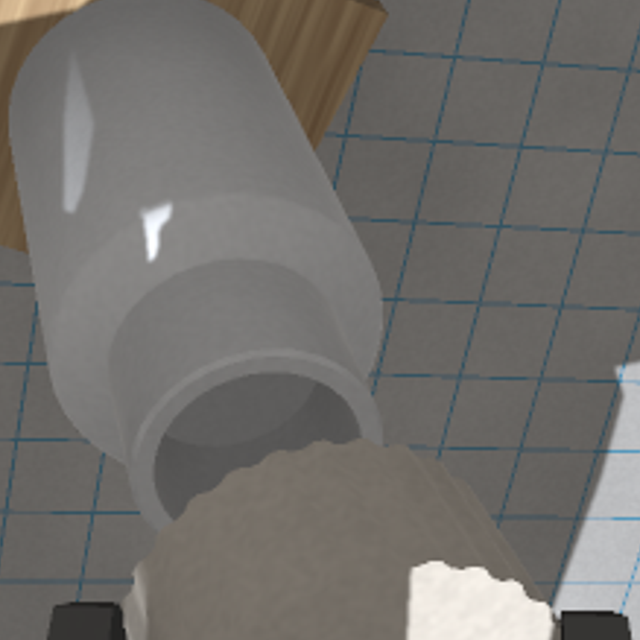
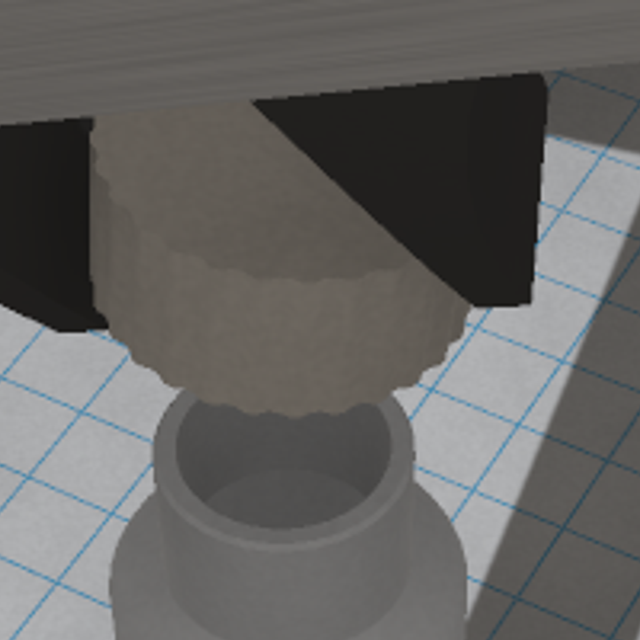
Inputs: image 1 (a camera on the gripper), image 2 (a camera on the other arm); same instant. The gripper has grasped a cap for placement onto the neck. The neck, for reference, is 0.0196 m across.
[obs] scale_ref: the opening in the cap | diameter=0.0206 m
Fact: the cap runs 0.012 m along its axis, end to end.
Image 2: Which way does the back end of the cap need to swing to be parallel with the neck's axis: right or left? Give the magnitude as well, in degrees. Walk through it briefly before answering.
Leading end at (282,275)
10 mm back along its center line: (291,162)
If it were straight, that would be at (278,164)
The difference has a component of 13.7 px right
At about 15.3 px/mm, that's 13.7 / 15.3 = 0.9 mm
Its back end leans asin(0.9 / 10) = 5° that way, so its leading end points left
Answer: left, 5°

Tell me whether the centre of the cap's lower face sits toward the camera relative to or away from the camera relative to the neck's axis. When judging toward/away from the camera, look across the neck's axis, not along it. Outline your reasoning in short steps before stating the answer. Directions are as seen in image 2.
Image 2: leading end at (282,275), neck at (283,445)
Image 1: leading end at (311,609), neck at (258,461)
Let g be the gap along the axis, d the offset away from image 2's camera, and s the offset to the right in image 2
s ≈ 0.3 mm
In image 2 it looks 11.6 mm out along the axis: 0.66 g + 0.75 d = 11.6
In image 1 it looks 10.0 mm out along the axis: 0.66 g - 0.75 d - 0.09 s = 10.0
Solving: g = 16.4 mm, d = 1.0 mm
Answer: away
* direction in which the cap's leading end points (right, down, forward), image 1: [-0.25, -0.34, 0.91]
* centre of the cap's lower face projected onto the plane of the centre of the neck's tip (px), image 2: (287,435)
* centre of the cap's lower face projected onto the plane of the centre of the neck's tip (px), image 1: (258,450)

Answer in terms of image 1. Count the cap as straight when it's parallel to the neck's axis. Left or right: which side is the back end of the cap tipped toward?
Right

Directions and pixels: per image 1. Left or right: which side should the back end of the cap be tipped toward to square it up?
Left
